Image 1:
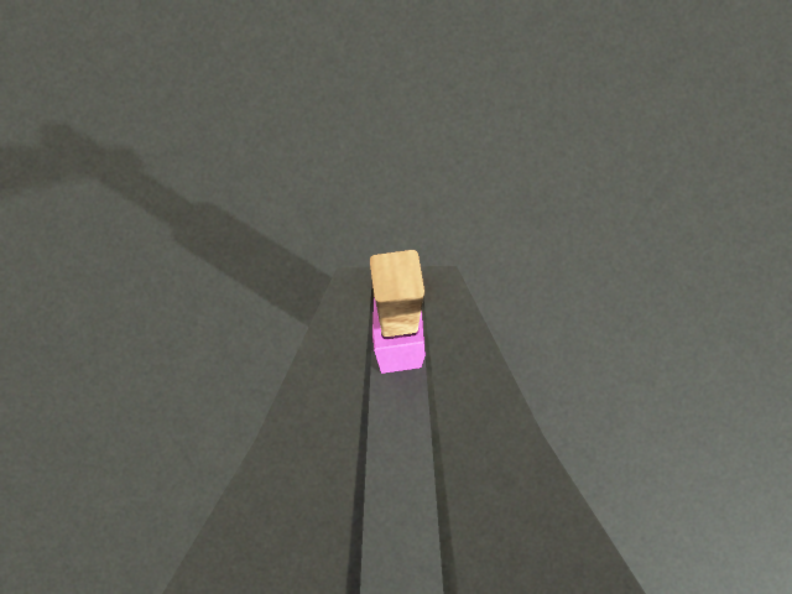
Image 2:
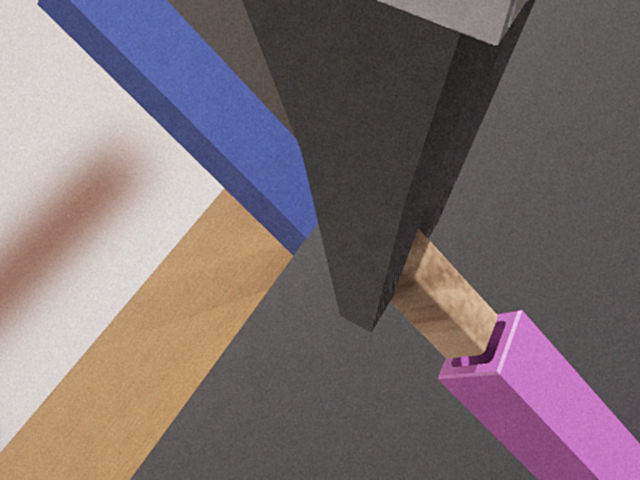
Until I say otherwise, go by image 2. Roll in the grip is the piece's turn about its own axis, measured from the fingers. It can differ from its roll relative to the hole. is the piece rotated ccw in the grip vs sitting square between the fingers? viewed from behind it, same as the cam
yes
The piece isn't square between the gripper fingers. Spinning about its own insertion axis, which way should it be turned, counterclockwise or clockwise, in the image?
clockwise
